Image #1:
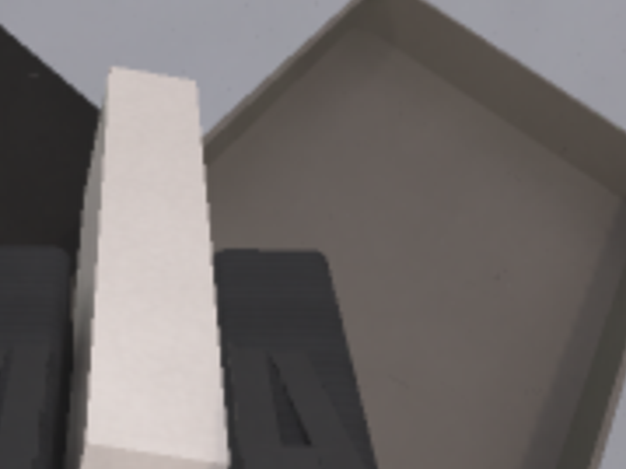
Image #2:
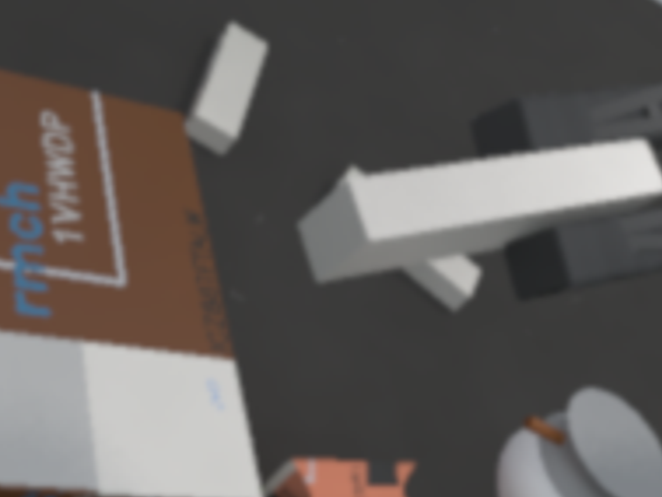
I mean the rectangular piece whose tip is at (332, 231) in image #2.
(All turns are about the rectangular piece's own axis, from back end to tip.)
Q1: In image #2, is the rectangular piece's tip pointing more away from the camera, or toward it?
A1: Toward

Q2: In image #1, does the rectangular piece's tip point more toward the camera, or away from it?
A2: Away

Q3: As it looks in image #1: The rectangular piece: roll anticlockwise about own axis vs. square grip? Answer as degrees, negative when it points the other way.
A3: -10
